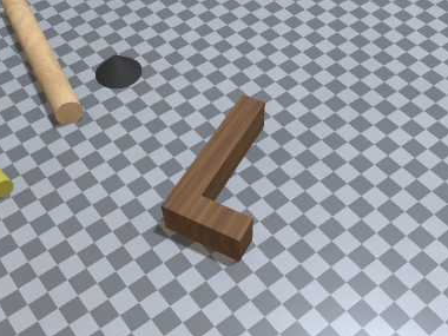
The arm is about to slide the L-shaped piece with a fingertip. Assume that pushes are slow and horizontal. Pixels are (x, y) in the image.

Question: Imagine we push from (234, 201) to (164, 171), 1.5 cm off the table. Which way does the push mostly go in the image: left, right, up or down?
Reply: left

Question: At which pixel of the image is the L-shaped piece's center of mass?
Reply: (217, 178)

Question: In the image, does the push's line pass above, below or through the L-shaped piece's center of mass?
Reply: Below it

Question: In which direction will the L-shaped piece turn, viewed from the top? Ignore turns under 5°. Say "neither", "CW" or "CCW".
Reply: CW
